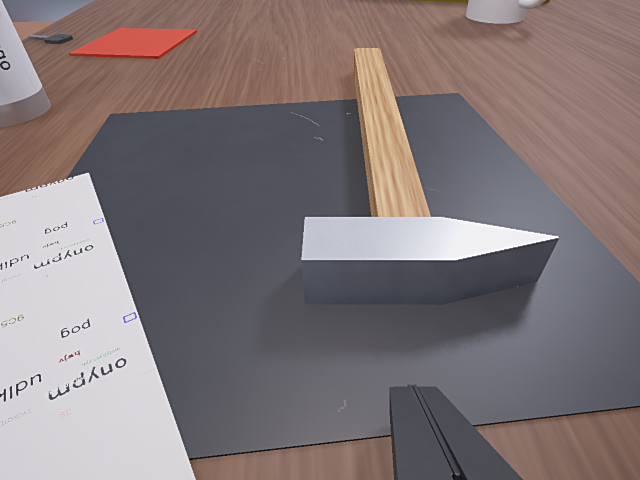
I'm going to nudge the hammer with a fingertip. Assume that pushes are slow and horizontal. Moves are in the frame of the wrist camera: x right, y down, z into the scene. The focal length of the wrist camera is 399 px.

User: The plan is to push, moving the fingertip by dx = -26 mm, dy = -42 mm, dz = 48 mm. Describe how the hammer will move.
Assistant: It slides, and turns clockwise by about 20° (seen from above).

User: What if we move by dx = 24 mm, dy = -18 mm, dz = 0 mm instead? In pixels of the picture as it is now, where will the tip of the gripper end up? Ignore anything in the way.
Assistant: (489, 337)
